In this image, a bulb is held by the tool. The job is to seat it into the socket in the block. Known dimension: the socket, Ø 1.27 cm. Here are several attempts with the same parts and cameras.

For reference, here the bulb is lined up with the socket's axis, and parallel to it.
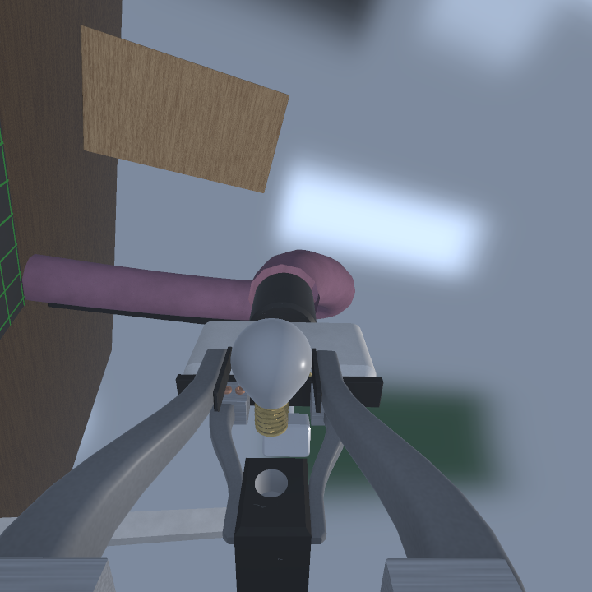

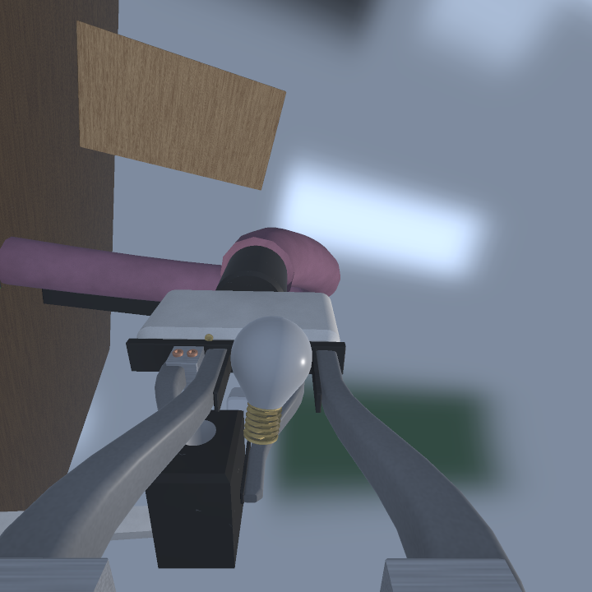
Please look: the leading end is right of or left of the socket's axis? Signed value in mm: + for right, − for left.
21.0

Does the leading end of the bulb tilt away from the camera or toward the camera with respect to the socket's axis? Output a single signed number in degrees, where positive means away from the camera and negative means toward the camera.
-15

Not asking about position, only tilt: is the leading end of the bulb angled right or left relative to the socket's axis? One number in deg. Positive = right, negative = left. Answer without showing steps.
-10

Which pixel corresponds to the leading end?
(260, 436)

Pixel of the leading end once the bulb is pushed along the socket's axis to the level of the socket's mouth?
(260, 444)

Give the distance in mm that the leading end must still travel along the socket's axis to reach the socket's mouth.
3.4 mm
